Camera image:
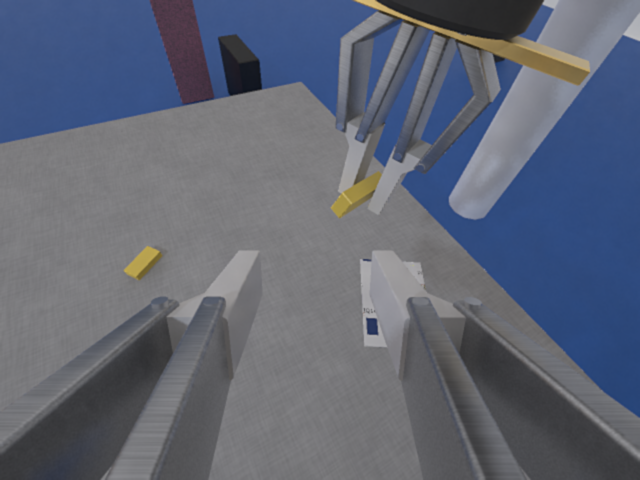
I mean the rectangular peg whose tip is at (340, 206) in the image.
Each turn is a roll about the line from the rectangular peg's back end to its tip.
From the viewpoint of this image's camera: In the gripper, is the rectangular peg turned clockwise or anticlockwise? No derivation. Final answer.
Clockwise
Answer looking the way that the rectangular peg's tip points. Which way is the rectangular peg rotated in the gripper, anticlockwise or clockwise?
Anticlockwise
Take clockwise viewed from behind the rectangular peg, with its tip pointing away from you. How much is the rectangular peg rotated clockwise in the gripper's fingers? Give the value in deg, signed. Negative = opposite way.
-16
